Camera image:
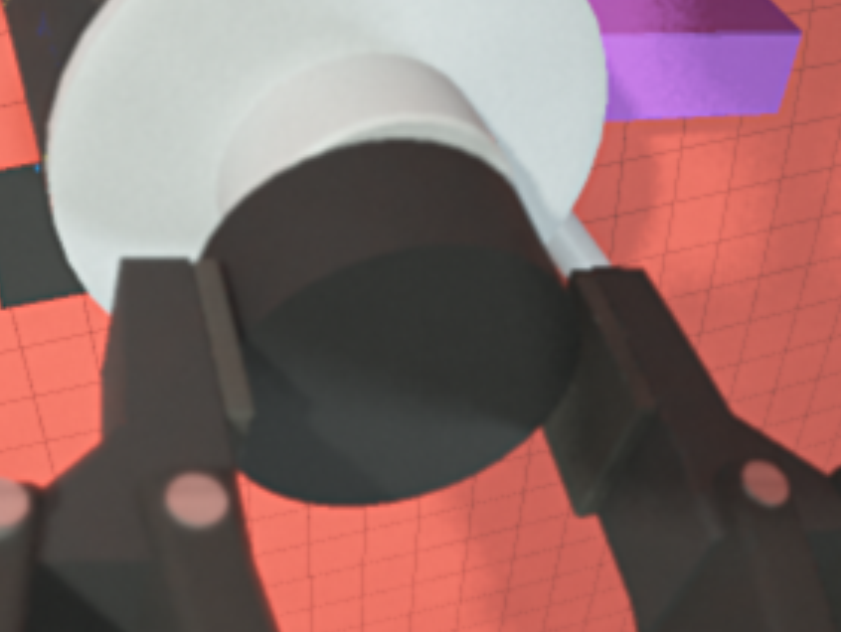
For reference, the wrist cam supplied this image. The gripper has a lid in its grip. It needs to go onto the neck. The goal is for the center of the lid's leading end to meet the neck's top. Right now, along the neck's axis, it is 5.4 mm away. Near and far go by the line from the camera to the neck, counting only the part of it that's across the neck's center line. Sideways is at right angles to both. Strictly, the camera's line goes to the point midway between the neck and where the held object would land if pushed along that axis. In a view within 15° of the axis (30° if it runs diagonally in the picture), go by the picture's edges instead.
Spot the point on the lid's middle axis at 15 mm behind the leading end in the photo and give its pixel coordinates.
(400, 386)
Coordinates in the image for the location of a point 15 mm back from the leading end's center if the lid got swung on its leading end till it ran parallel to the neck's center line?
(409, 380)
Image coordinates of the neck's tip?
(385, 241)
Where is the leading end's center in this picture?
(363, 278)
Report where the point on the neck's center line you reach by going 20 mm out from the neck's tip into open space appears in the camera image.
(449, 371)
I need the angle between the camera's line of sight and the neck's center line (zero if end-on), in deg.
44 deg
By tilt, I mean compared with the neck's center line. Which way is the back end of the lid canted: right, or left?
It's canted left.
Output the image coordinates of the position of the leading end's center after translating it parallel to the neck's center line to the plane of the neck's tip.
(348, 245)
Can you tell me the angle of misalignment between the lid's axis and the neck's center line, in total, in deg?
4 deg
